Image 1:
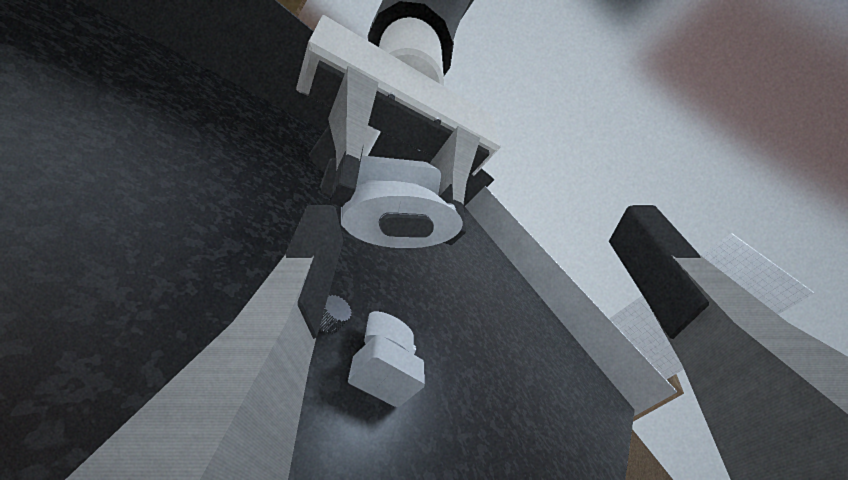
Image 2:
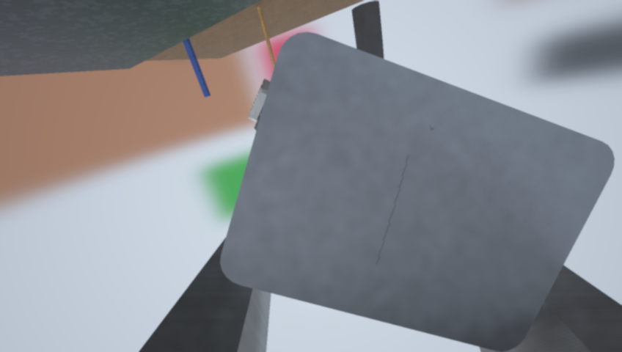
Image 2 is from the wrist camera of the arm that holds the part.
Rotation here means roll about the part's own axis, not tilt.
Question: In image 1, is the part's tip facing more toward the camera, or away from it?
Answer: Toward
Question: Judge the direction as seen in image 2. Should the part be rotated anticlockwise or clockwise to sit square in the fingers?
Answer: Anticlockwise
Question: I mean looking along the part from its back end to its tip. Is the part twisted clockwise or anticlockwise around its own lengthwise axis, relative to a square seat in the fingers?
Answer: Clockwise
